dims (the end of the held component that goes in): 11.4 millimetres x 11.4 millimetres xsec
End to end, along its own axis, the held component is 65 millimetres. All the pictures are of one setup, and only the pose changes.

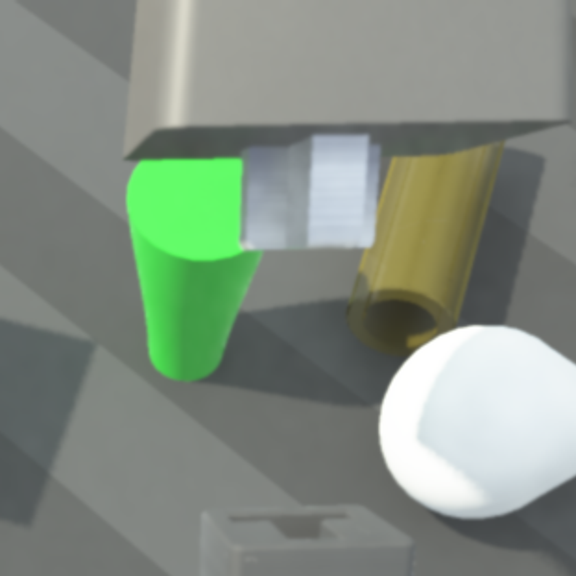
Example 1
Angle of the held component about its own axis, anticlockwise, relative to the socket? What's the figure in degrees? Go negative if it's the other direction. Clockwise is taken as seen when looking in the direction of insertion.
0.0
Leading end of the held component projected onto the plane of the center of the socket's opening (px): [301, 523]

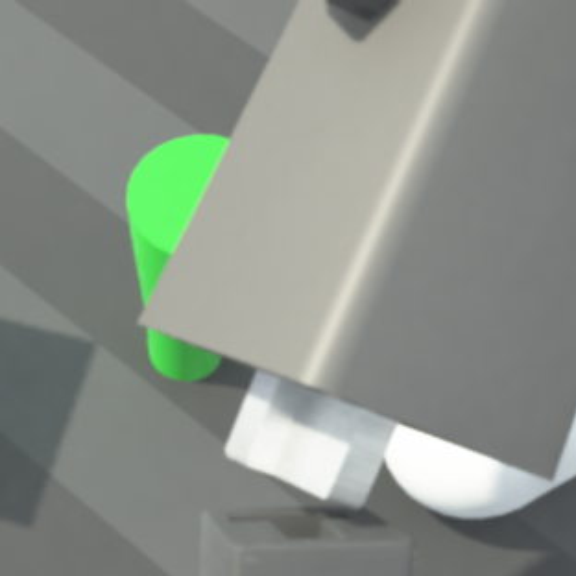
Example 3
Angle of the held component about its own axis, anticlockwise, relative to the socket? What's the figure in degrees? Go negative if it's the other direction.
25.5
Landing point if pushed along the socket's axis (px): [301, 523]

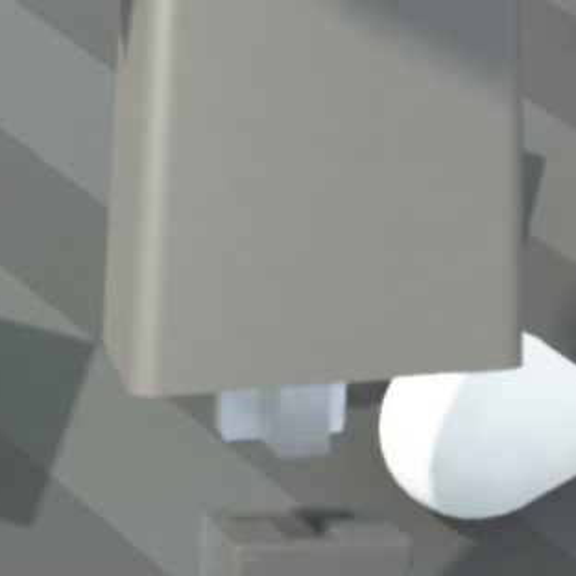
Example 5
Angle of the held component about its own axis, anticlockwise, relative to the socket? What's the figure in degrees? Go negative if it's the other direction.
0.0
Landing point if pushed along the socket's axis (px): [284, 524]

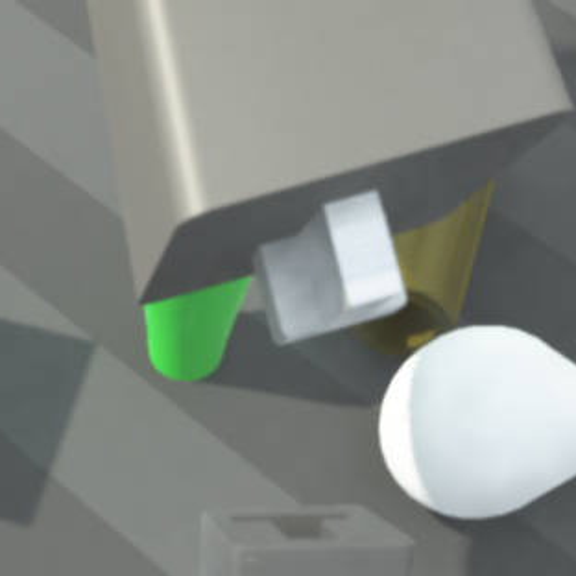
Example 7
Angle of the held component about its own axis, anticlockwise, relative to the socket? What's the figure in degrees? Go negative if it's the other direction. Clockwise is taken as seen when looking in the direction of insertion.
2.7
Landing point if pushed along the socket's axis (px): [340, 528]

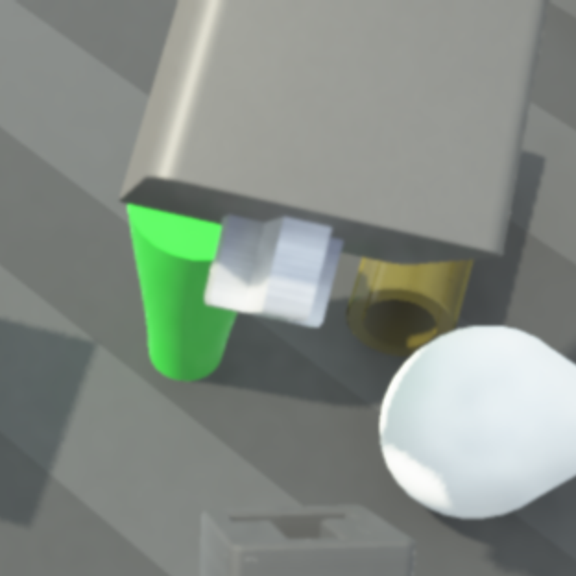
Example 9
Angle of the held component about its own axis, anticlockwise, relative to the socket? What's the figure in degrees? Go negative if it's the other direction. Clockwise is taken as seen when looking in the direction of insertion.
0.0
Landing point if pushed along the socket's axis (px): [262, 504]

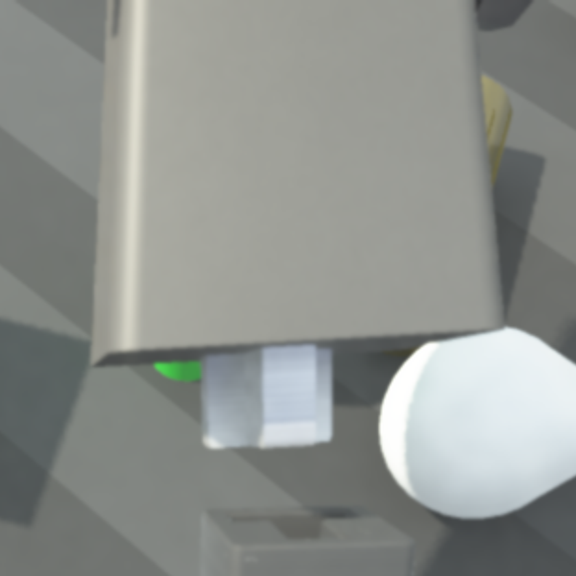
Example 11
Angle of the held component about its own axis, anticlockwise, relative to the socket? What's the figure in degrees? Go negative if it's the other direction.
-0.6
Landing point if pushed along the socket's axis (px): [272, 527]

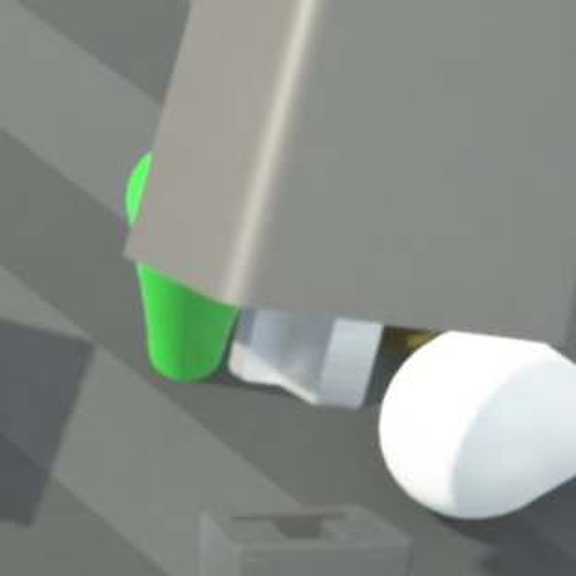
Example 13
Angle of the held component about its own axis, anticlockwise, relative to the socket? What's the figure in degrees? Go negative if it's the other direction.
11.8
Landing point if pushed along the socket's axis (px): [302, 523]

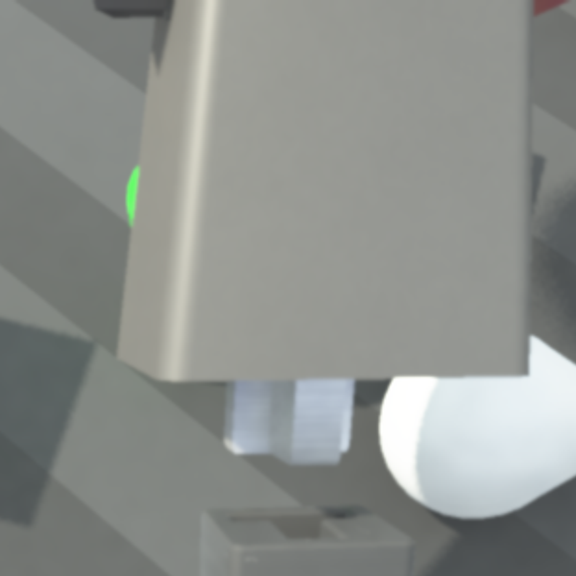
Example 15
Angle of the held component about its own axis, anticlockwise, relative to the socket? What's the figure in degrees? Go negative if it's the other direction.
2.4
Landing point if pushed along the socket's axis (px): [293, 518]
